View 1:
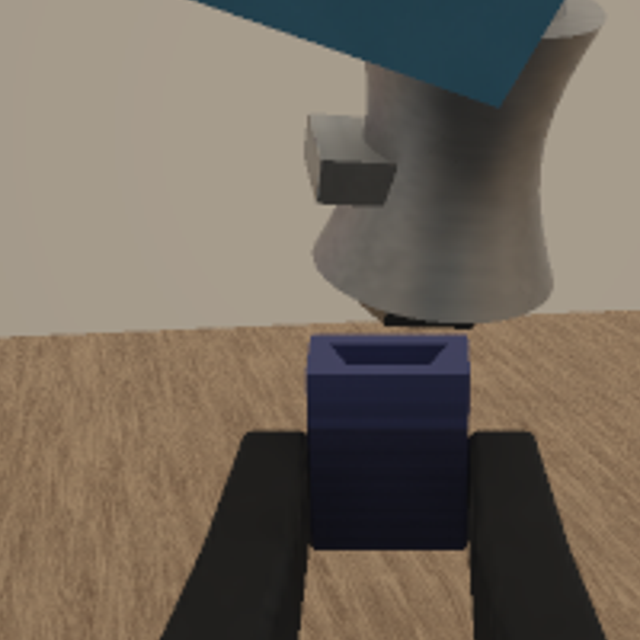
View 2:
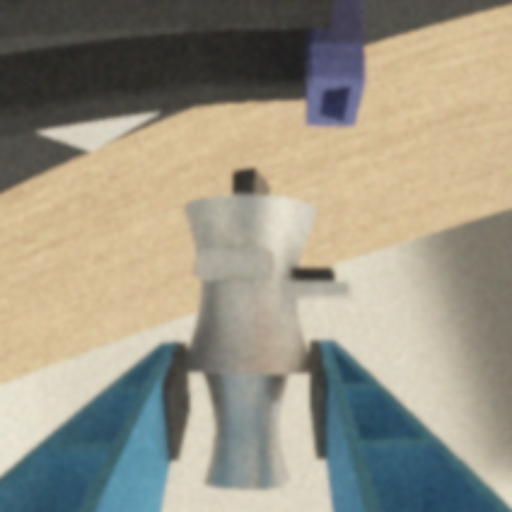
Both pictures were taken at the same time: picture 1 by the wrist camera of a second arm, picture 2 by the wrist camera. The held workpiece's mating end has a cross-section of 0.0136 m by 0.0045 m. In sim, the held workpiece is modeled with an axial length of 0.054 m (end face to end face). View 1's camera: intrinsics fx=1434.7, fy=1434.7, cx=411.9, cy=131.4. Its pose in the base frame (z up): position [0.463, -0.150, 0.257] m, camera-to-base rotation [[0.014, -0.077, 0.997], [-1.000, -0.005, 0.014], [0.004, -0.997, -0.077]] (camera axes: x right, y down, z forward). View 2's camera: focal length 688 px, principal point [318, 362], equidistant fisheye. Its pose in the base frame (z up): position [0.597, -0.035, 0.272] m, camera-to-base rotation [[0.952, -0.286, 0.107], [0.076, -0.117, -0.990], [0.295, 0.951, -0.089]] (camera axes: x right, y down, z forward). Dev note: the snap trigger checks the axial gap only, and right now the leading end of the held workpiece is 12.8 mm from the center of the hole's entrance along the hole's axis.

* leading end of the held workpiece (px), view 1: [424, 317]
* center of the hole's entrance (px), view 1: [388, 353]
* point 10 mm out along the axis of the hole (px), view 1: [387, 276]
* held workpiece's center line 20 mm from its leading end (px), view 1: [454, 138]
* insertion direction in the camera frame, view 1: [0.00, 0.93, 0.37]
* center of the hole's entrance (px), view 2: [334, 104]
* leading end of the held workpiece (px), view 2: [251, 176]
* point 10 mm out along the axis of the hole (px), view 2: [334, 154]
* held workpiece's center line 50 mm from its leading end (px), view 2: [247, 460]
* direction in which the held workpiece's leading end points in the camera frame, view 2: [0.01, -1.00, -0.02]
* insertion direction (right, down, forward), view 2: [0.00, -0.99, 0.12]
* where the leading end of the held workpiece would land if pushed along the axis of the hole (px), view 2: [252, 112]
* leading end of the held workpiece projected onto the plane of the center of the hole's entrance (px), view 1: [424, 424]
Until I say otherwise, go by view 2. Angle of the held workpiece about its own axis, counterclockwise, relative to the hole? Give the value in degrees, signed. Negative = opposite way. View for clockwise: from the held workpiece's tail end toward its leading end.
10
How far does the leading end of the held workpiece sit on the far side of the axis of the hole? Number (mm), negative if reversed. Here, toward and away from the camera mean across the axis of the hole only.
3.7
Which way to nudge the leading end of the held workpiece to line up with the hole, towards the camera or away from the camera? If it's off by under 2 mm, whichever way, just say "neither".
towards
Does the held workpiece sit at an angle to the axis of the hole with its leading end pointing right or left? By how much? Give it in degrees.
right, 1°
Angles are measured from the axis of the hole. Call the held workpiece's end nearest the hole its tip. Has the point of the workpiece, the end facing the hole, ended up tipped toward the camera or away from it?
Toward the camera
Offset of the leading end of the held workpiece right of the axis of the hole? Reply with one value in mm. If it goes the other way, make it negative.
-14.6
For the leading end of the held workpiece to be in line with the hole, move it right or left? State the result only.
right
